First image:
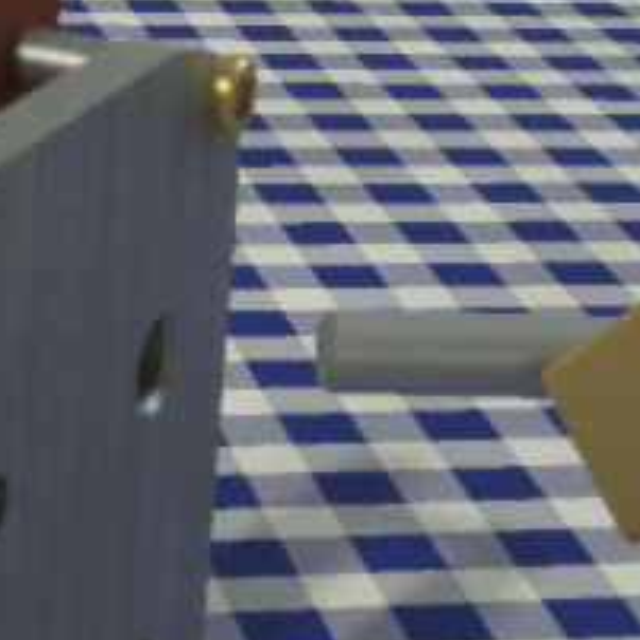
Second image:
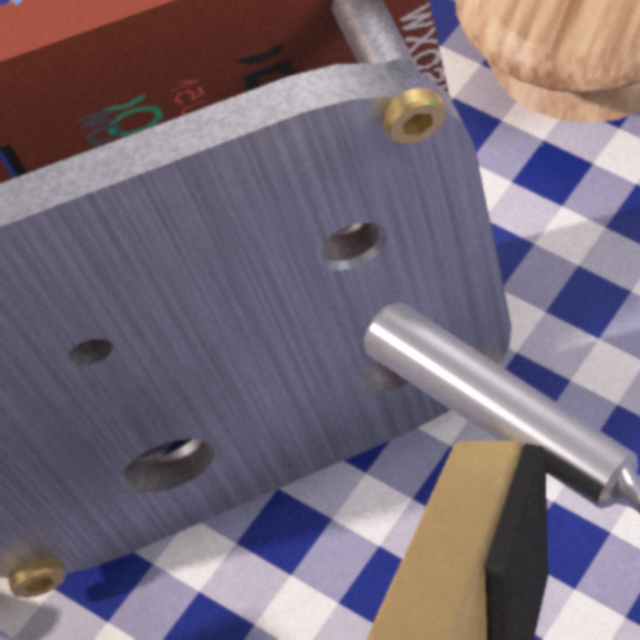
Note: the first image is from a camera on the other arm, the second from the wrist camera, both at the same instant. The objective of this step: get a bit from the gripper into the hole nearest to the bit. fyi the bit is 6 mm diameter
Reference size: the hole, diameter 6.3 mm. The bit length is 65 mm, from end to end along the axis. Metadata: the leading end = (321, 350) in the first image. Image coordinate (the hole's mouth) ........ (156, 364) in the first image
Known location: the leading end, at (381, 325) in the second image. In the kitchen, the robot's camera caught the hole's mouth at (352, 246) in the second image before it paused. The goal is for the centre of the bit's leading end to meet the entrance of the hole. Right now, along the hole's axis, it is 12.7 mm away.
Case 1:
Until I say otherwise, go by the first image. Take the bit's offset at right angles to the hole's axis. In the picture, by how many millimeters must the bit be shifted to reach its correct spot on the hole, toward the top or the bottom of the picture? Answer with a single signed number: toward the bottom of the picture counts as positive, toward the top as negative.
+3.4 mm

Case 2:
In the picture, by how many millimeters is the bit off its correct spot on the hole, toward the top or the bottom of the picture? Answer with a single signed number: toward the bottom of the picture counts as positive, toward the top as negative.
-3.4 mm

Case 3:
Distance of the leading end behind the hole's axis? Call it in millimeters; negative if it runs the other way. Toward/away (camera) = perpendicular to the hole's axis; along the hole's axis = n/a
-2.4

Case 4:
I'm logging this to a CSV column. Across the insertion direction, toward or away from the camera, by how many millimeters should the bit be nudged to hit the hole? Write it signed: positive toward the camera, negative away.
-2.4

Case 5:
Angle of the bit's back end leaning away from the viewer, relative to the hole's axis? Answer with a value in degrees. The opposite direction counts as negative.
27

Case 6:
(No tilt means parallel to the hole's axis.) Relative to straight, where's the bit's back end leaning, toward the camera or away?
It's leaning away from the camera.

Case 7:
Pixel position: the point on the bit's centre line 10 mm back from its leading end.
(459, 354)

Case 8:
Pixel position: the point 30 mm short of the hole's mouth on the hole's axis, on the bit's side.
(553, 449)

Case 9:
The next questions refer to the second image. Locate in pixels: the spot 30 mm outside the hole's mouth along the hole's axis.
(461, 484)

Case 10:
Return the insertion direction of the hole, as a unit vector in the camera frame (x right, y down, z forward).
[-0.45, -0.76, 0.47]

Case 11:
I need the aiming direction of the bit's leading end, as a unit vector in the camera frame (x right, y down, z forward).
[-0.82, -0.49, 0.29]

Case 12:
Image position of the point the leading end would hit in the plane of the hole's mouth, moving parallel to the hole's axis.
(337, 228)

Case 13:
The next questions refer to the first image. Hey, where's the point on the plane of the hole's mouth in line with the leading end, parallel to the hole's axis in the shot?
(155, 316)
